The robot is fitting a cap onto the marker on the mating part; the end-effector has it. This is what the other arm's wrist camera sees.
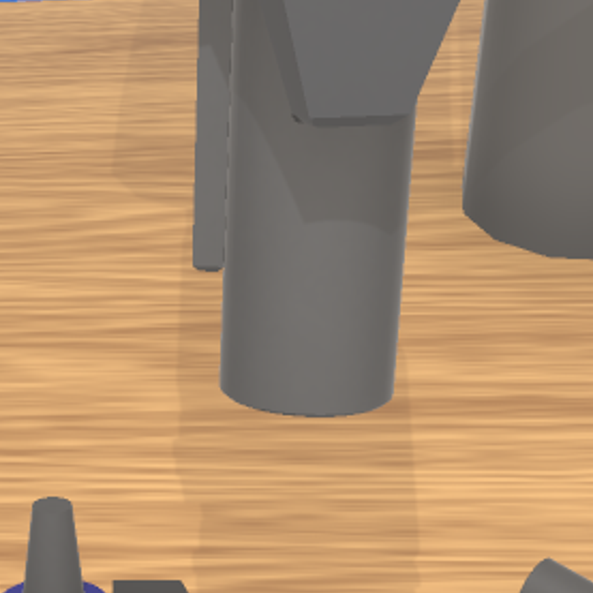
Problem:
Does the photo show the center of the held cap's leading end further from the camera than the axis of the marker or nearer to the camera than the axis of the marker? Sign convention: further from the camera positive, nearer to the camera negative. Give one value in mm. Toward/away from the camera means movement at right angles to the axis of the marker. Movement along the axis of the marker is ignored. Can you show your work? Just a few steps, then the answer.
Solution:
Leading end at (305, 390), marker at (52, 505)
Gap along the axis ≈ 10.0 mm
Pushed straight on, it lands at (298, 502)
Its miss has a component of 9.7 px further from the camera
Scale that way ≈ 4.9 px/mm
Offset = 9.7 / 4.9 = 2.0 mm
So: 2.0
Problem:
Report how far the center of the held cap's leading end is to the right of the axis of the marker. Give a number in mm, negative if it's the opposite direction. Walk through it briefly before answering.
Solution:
Leading end at (305, 390), marker at (52, 505)
Gap along the axis ≈ 10.0 mm
Pushed straight on, it lands at (298, 502)
Its miss has a component of 246.2 px to the right
Scale that way ≈ 11.88 px/mm
Offset = 246.2 / 11.88 = 20.7 mm
So: 20.7
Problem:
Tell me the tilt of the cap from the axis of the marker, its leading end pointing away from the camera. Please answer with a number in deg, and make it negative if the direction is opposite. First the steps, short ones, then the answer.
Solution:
Leading end at (305, 390)
20 mm back along its center line: (319, 142)
If it were straight, that would be at (320, 142)
The difference has a component of 1.0 px further from the camera
At about 2.18 px/mm, that's 1.0 / 2.18 = 0.5 mm
Its tail end leans asin(0.5 / 20) = 1° that way, so its leading end points nearer to the camera
So: -1
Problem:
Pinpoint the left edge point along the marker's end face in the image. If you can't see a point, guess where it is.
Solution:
(32, 504)
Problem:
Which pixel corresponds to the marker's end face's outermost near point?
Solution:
(50, 513)
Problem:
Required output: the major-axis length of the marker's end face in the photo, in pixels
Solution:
40 px
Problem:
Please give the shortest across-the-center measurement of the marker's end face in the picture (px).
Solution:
16 px
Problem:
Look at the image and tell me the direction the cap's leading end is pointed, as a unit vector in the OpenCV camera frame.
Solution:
[0.00, 0.95, 0.31]
